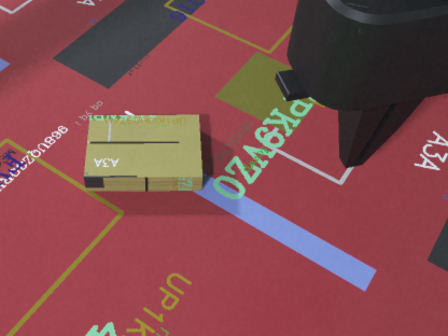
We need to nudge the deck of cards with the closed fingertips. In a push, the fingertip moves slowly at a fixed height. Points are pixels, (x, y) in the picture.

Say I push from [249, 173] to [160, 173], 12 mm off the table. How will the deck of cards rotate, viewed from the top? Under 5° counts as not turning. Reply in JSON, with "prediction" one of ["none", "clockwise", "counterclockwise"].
{"prediction": "clockwise"}

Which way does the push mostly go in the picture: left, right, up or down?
left
